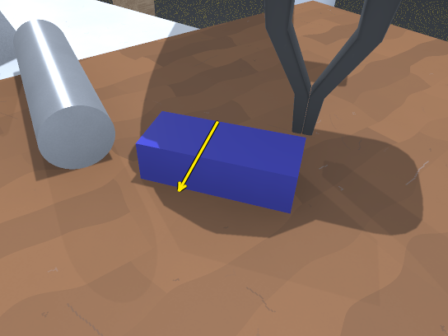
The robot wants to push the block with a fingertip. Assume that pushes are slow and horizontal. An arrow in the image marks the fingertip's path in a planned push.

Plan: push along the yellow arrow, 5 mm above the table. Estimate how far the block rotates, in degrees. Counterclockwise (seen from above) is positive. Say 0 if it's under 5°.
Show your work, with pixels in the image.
The push goes from [217, 122] to [179, 190].
In the image, it goes mostly down.
The center of mass is at [221, 158]. Projected to the push's height, it's at [221, 167].
The push's line passes left of the center of mass.
Pushing down, left of the center of mass, turns it counterclockwise.
Answer: 51
